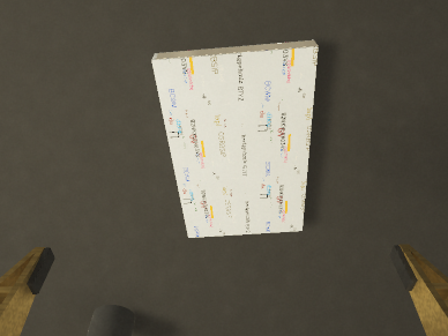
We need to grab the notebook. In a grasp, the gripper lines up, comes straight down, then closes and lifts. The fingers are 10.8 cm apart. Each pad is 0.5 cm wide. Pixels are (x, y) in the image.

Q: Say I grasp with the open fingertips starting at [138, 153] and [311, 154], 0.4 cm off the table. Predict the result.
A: It's held firmly, and lifts cleanly.
